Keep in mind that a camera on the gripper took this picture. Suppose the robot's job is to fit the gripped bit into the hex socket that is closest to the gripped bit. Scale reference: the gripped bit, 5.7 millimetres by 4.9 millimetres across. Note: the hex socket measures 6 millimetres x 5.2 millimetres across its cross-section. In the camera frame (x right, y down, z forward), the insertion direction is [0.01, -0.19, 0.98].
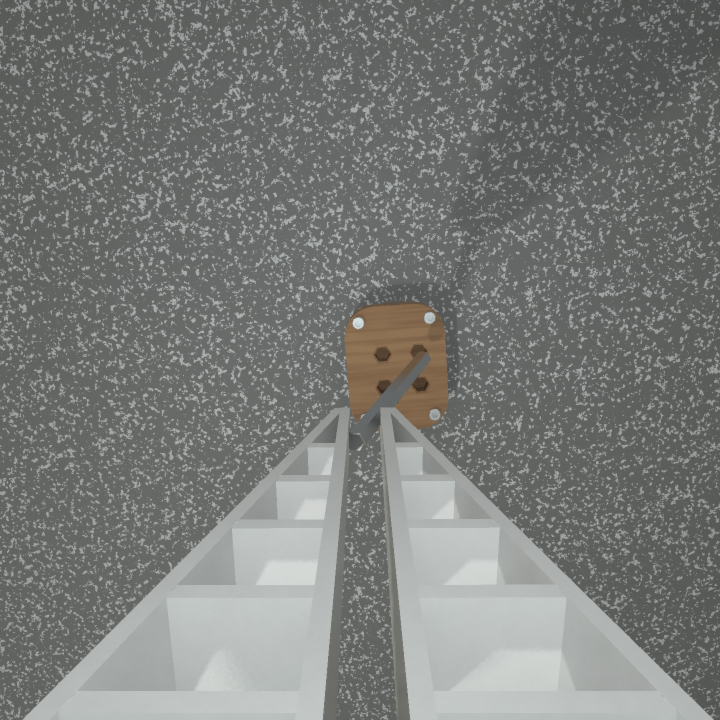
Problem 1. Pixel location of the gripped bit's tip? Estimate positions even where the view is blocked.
[423, 357]
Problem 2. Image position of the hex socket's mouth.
[419, 352]
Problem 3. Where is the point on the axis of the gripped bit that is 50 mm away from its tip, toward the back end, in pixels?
[379, 412]
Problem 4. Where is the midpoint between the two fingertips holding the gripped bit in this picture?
[365, 421]
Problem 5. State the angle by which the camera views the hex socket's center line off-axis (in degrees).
12°
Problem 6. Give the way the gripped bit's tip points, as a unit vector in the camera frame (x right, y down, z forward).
[0.34, -0.30, 0.89]
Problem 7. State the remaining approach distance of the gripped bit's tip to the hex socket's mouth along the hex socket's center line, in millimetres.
Can't tell exactly from nearly end-on: about 0 to 20 mm. A side view would settle it.
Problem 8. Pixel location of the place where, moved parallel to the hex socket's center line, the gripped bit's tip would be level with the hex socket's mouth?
[420, 353]
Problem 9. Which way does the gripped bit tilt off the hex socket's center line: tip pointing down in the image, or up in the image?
Up
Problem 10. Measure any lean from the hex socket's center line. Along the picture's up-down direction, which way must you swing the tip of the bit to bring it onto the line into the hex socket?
Downward
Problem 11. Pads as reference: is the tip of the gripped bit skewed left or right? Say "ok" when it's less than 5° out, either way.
Right
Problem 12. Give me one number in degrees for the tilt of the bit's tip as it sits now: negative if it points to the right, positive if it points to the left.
-19°
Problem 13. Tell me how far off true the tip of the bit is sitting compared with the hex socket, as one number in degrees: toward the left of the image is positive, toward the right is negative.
-19°
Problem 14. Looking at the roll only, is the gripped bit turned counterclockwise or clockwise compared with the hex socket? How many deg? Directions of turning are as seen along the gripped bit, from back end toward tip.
Clockwise, 4°
